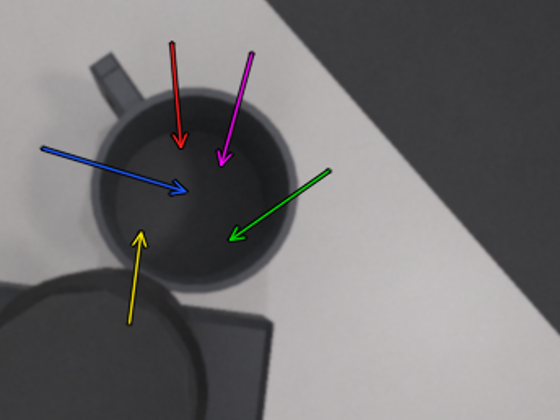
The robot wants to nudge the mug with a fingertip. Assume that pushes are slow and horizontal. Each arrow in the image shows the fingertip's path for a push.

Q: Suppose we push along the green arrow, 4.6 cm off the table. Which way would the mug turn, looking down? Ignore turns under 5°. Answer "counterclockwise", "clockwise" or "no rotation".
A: clockwise

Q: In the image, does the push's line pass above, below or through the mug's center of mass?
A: Below it

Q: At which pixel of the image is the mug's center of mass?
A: (183, 188)

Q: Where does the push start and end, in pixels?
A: From (328, 170) to (230, 239)
